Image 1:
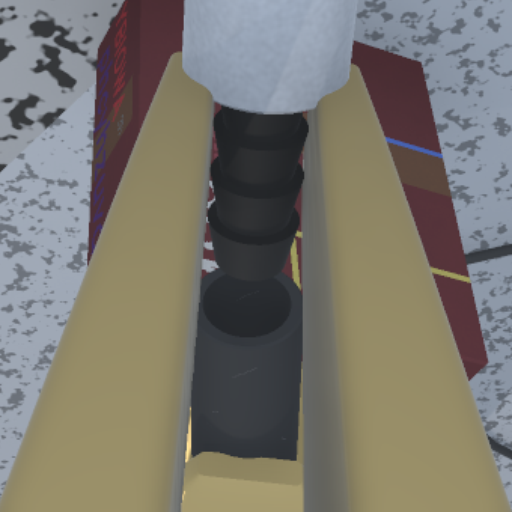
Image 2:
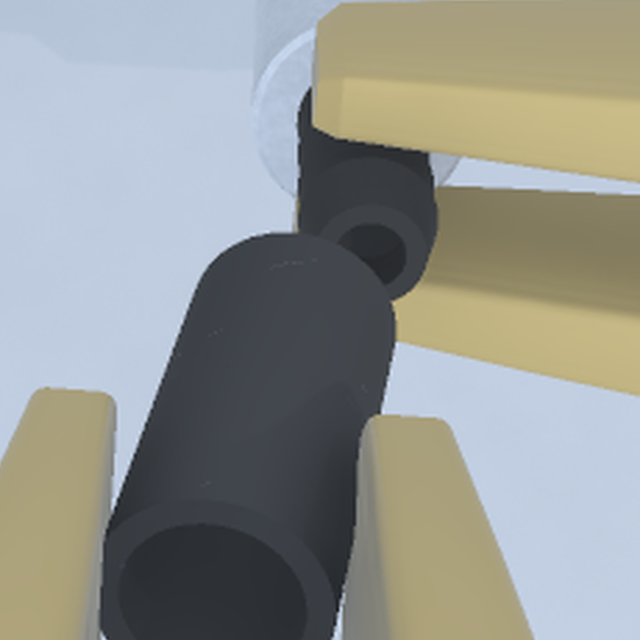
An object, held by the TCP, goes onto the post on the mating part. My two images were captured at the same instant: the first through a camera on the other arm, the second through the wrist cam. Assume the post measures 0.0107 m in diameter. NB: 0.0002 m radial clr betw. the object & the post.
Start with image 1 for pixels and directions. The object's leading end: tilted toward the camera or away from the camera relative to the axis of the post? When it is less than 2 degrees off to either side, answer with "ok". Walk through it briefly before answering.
Leading end at (246, 303)
20 mm back along its center line: (245, 408)
If it were straight, that would be at (237, 425)
The difference has a component of 15.7 px away from the camera
At about 5.51 px/mm, that's 15.7 / 5.51 = 2.8 mm
Its rear end leans asin(2.8 / 20) = 8° that way, so its leading end points toward the camera
Answer: Toward
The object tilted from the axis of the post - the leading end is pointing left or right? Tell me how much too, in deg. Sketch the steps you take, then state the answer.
Leading end at (246, 303)
20 mm back along its center line: (245, 408)
If it were straight, that would be at (237, 425)
The difference has a component of 6.6 px right
At about 7.58 px/mm, that's 6.6 / 7.58 = 0.9 mm
Its rear end leans asin(0.9 / 20) = 3° that way, so its leading end points left
Answer: Left, 3 degrees
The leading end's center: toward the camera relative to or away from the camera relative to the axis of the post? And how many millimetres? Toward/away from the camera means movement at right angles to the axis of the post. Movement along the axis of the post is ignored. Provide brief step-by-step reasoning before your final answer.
Image 1: leading end at (246, 303), post at (250, 258)
Image 2: leading end at (293, 321), post at (370, 255)
Let g be the gap along the axis, d the offset away from image 1's camera, and s the offset to the right in image 1
s ≈ 0.0 mm
In image 1 it looks 5.4 mm out along the axis: 0.8 g - 0.6 d = 5.4
In image 2 it looks -5.7 mm across the axis (right is positive): -0.99 d - 0.16 s = -5.7
Solving: g = 11.1 mm, d = 5.8 mm
Answer: Away, 5.8 mm
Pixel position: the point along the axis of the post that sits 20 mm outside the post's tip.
(239, 390)
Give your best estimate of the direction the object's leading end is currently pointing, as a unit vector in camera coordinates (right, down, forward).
[0.01, -0.84, -0.54]
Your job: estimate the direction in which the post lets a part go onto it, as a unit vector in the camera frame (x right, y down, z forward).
[0.06, -0.91, -0.41]
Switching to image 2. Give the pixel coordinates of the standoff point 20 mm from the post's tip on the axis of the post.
(380, 391)
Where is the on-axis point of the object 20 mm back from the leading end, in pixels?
(247, 480)
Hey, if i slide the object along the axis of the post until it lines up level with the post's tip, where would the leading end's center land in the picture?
(293, 250)
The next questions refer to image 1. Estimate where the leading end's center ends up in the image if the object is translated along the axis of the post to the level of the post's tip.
(252, 229)
